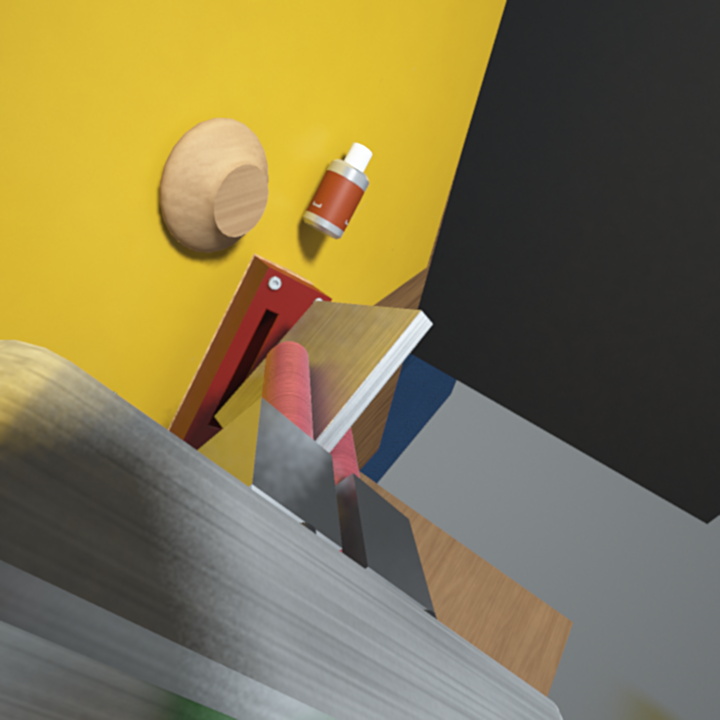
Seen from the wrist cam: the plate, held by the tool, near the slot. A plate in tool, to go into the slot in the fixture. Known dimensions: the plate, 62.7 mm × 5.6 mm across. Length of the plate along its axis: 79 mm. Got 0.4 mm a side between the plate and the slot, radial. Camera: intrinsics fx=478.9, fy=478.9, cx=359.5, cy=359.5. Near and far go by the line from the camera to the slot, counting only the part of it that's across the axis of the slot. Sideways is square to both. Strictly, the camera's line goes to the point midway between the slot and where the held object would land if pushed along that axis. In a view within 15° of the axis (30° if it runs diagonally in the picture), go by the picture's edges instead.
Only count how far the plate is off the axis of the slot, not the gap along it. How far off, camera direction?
12 mm too close to the camera.

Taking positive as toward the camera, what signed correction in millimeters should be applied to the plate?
-12 mm

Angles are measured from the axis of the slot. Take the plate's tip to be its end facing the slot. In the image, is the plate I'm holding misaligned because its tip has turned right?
No

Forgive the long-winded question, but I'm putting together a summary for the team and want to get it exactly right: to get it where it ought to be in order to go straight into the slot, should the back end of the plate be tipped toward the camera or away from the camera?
Away

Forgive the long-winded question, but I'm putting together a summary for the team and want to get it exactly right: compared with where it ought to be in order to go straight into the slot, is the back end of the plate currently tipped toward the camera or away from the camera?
Toward

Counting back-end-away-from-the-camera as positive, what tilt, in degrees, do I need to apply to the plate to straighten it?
8.1 degrees

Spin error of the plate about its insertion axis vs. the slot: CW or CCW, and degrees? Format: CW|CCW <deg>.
CW 18.7

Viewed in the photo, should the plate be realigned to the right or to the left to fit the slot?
Left

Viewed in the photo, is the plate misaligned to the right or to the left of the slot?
Right

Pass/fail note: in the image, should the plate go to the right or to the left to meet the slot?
To the left
